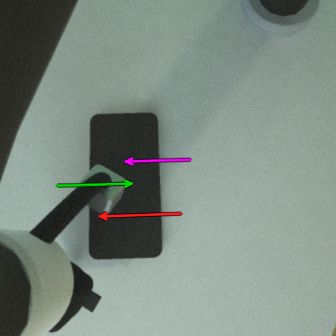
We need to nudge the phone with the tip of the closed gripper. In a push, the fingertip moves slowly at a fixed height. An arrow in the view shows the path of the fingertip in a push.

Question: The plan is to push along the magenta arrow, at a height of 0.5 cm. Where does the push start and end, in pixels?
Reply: From (190, 159) to (126, 161)

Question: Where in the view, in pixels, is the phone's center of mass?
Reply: (125, 183)

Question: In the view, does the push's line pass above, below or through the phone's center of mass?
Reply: Above it

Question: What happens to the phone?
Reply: It slides, and turns counterclockwise by about 25° (seen from above).
